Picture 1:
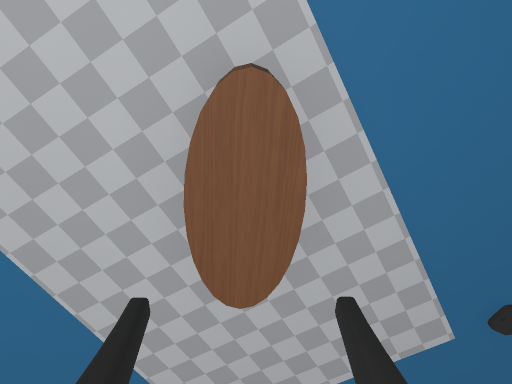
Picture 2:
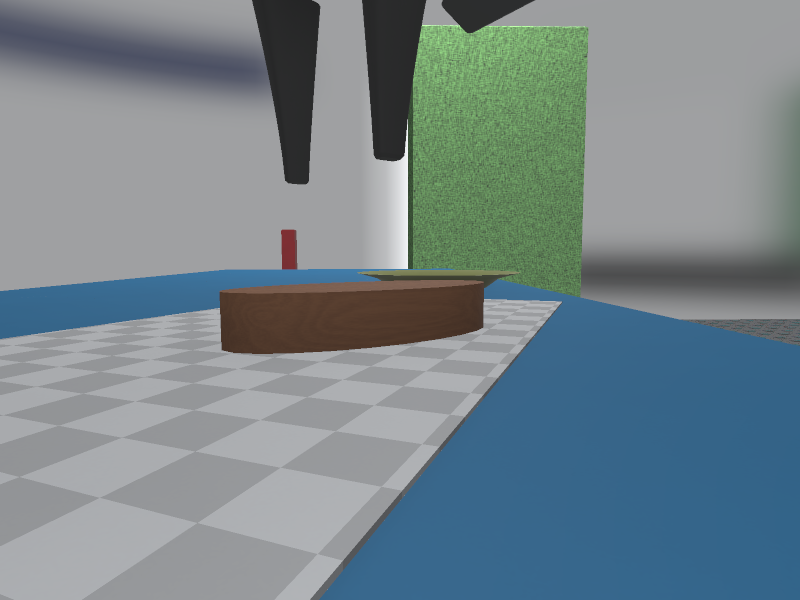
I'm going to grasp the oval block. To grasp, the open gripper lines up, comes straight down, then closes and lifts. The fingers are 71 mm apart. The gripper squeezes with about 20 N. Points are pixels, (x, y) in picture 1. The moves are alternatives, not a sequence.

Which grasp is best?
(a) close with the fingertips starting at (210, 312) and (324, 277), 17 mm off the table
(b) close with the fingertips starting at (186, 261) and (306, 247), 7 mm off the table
(b)

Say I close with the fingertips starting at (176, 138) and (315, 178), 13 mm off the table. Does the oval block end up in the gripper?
Yes

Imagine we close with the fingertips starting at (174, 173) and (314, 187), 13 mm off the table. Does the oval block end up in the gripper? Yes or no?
Yes

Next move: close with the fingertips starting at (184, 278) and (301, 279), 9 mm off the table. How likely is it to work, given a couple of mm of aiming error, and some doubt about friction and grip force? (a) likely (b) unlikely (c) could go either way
c

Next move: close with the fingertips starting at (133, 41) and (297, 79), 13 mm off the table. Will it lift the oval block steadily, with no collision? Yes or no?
No

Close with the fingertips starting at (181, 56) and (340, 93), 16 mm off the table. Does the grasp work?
No.
